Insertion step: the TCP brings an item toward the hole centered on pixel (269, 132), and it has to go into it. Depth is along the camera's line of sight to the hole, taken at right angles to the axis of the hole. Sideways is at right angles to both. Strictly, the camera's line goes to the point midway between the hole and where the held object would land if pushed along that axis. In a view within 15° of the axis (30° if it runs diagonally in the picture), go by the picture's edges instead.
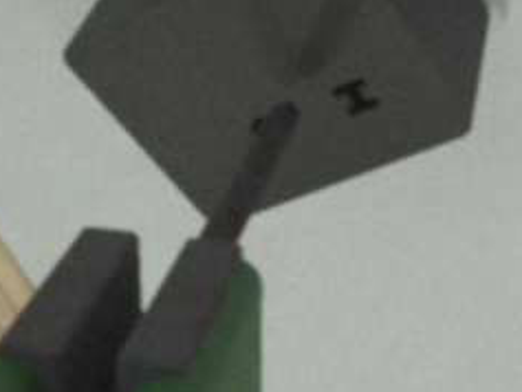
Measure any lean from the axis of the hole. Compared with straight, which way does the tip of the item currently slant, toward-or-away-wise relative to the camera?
Away from the camera
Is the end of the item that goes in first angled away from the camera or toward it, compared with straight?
away
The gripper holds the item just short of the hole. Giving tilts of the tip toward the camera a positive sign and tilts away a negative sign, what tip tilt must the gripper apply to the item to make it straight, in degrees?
+13.0°
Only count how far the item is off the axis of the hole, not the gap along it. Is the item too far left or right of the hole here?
right
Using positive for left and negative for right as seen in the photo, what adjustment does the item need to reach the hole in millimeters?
+1.4 mm
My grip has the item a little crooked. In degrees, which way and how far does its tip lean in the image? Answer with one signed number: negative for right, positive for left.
-3.7°
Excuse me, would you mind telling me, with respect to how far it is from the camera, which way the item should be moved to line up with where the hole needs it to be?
Farther from the camera
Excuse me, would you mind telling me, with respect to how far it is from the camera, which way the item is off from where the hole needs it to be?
Too near the camera
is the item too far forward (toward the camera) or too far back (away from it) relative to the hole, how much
too far forward, 9.5 mm
